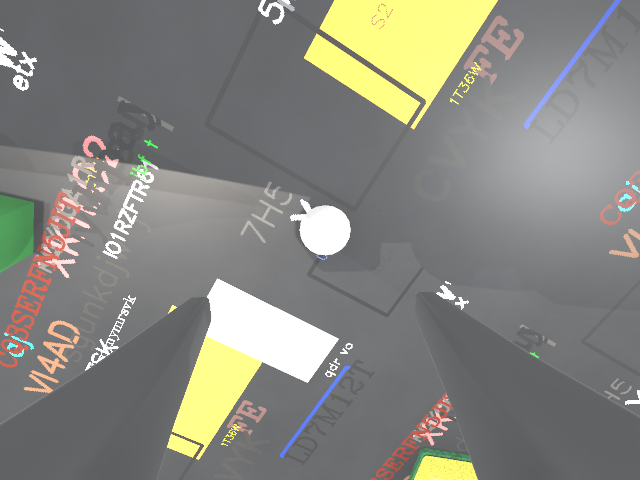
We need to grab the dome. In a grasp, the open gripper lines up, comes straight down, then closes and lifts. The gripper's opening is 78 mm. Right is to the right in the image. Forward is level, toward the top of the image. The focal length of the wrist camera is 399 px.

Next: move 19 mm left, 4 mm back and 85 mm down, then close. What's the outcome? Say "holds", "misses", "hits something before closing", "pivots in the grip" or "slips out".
slips out

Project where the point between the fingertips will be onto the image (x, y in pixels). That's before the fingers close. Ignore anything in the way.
[278, 238]

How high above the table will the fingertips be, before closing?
13 mm

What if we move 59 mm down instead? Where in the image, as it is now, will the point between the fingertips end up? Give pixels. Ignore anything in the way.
[312, 249]

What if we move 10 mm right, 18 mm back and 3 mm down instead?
[337, 340]

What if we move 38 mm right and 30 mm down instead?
[396, 271]

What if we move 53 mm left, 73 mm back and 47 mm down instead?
[217, 380]
